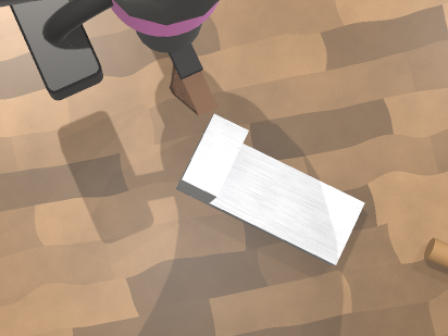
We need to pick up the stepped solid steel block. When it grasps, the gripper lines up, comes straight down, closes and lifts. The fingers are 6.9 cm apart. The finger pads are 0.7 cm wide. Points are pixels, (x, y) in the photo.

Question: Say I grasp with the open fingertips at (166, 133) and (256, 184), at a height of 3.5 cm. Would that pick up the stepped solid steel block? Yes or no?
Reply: Yes
